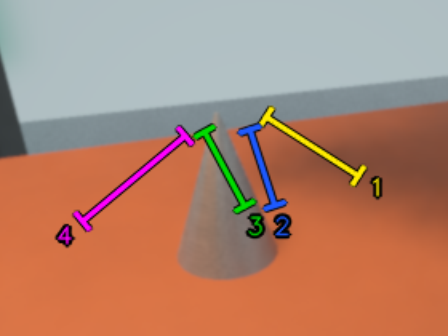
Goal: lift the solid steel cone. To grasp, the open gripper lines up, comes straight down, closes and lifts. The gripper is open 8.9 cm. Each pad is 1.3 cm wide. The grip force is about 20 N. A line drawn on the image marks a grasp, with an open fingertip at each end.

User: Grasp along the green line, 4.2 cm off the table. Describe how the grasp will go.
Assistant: It's held firmly, and lifts cleanly.
